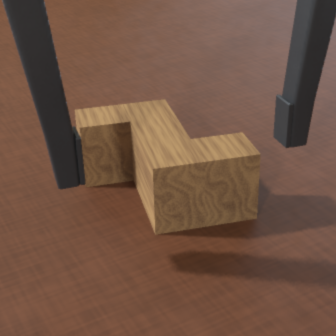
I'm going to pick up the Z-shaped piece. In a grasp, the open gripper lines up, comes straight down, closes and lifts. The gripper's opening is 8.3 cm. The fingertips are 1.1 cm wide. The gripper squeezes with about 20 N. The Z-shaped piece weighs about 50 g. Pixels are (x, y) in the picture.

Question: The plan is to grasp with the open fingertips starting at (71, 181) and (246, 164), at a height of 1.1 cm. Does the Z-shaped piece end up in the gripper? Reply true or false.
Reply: true
